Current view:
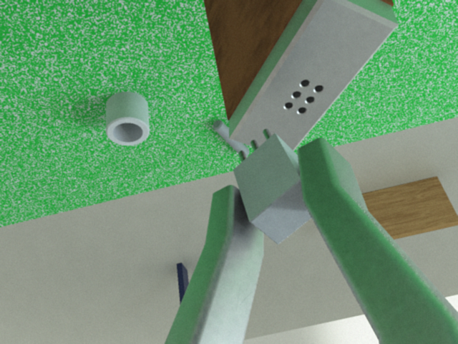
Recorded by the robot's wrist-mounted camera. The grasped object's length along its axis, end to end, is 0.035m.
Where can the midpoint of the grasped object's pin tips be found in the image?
(258, 147)
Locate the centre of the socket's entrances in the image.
(303, 97)
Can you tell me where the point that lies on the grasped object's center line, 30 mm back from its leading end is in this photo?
(283, 201)
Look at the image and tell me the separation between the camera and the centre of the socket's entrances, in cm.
14.6 cm
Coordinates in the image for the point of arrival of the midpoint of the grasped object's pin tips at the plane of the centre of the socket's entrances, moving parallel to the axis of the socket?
(258, 112)
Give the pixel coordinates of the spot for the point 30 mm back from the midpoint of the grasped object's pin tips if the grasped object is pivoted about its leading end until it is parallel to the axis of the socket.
(261, 230)
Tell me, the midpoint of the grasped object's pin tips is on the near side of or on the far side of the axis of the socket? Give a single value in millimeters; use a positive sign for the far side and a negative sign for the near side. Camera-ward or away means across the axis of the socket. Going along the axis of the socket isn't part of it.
4.4
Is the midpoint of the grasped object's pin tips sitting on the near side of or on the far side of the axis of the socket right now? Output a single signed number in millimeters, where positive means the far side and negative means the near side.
4.4
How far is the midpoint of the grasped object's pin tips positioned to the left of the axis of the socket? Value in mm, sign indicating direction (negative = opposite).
15.1
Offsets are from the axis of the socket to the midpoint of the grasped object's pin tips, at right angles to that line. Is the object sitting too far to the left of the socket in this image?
Yes
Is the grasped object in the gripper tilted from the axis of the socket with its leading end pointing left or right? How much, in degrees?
Left, 13 degrees
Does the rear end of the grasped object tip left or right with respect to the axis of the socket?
Right
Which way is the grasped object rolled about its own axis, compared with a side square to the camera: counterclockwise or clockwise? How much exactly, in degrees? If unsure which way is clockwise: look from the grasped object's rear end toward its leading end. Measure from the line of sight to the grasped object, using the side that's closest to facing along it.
Counterclockwise, 19 degrees
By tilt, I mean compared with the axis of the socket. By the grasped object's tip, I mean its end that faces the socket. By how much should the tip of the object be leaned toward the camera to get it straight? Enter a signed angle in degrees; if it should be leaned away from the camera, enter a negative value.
18°
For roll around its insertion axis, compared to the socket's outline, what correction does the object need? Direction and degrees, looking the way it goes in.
Counterclockwise 25°
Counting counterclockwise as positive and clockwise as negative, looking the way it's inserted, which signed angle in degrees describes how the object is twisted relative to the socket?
-25°
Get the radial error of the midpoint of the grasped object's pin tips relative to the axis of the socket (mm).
15.8 mm
